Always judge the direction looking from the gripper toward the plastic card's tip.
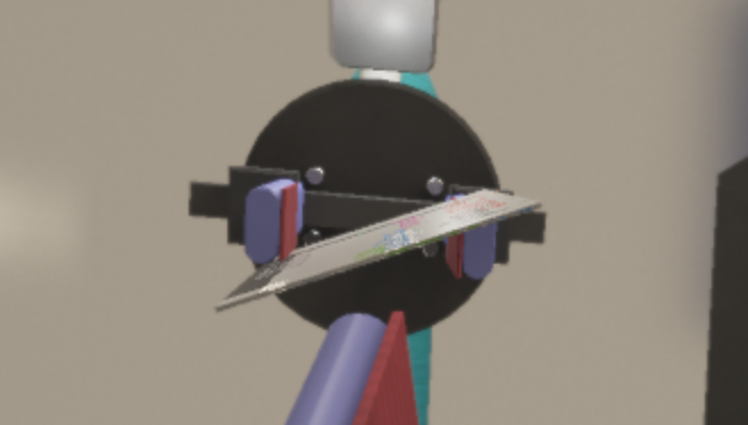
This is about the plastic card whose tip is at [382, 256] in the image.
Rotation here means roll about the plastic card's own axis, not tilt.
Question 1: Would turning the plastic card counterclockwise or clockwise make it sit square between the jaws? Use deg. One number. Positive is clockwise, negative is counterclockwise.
-22.4
